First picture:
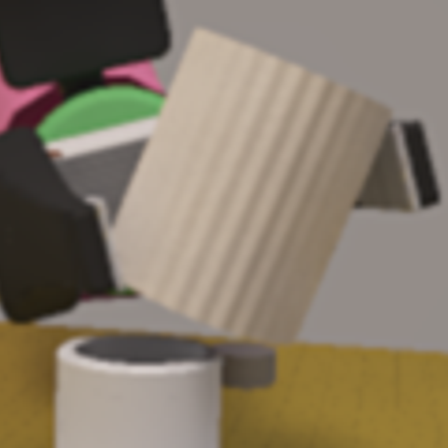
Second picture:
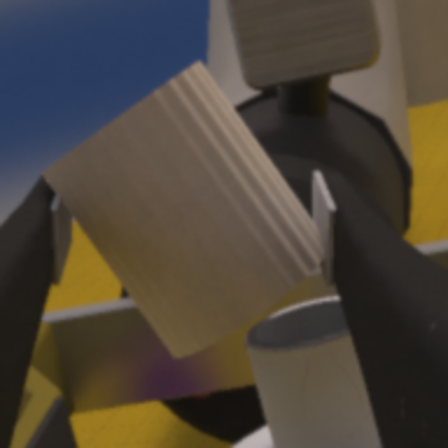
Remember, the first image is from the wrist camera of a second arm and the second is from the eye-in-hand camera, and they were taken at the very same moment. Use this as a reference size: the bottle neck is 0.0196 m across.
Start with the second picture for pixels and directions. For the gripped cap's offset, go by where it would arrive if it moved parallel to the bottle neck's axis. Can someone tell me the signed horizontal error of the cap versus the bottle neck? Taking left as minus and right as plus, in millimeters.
-7.4 mm

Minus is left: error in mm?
-7.4 mm

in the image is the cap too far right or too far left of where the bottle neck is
too far left

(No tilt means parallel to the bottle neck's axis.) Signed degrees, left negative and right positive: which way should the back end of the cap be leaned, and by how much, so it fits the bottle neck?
+20°

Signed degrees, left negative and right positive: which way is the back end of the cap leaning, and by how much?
-20°

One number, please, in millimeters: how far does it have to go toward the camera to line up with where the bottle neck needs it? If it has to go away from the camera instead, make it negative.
-2.7 mm

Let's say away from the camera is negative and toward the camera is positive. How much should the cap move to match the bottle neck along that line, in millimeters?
-2.7 mm

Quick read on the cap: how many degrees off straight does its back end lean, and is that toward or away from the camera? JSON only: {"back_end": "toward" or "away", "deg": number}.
{"back_end": "away", "deg": 6}

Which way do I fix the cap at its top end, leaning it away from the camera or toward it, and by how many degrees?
Toward the camera, 6°

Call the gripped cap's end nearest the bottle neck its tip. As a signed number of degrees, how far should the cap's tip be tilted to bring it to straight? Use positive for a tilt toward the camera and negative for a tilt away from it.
-6°
